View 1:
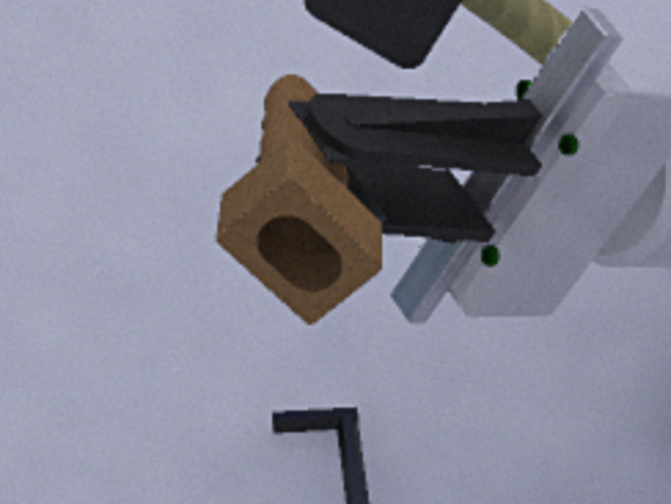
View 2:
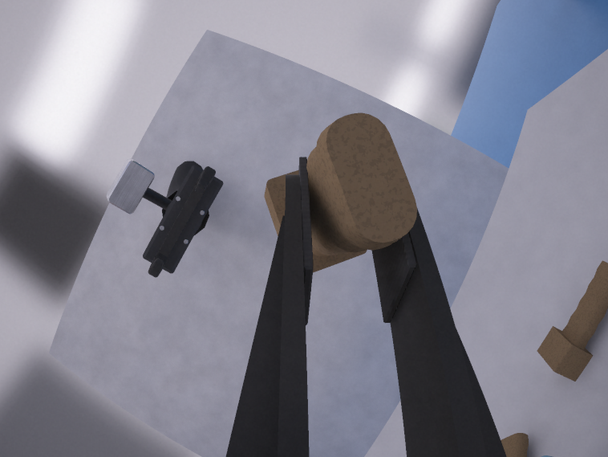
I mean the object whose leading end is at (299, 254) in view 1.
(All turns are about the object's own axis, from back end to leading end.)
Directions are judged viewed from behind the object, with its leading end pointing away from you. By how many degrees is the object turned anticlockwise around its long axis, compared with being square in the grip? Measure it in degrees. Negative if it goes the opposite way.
19
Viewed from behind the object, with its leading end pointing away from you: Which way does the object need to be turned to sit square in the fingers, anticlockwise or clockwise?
Clockwise
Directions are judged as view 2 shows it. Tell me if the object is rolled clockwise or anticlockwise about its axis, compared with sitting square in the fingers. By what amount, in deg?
Anticlockwise, 19 deg
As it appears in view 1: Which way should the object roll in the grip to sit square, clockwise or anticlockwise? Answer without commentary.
Anticlockwise
